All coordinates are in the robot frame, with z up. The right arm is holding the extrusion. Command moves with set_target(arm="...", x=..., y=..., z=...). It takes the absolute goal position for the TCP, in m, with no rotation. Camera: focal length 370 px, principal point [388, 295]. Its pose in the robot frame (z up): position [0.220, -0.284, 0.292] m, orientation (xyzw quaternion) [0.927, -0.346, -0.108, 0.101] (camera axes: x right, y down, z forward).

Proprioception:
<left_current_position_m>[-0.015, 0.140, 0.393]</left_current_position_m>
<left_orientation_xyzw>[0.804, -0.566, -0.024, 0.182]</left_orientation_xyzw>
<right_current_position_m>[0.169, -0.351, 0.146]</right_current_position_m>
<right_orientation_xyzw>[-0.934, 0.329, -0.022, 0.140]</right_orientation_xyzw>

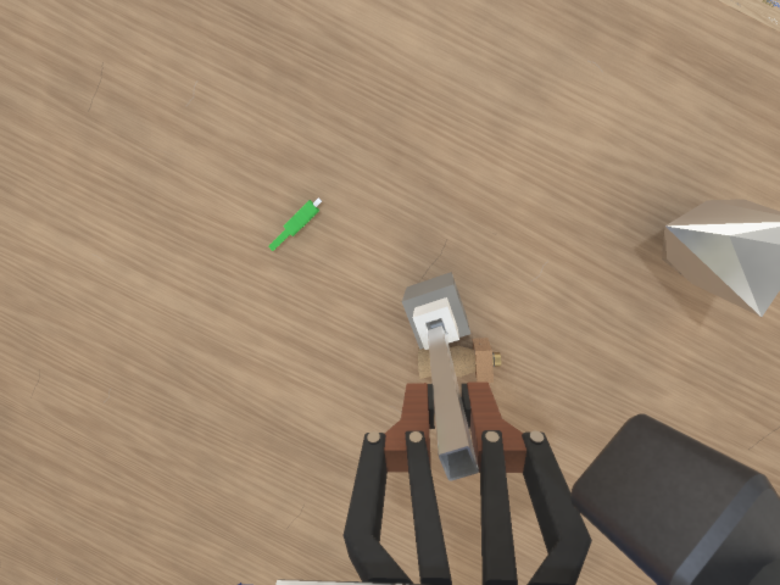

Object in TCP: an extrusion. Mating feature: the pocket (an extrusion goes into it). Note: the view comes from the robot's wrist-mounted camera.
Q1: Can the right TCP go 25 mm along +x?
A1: set_target(arm="right", x=0.194, y=-0.351, z=0.146)
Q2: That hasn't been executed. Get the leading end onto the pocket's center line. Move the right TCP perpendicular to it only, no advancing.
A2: set_target(arm="right", x=0.170, y=-0.349, z=0.146)
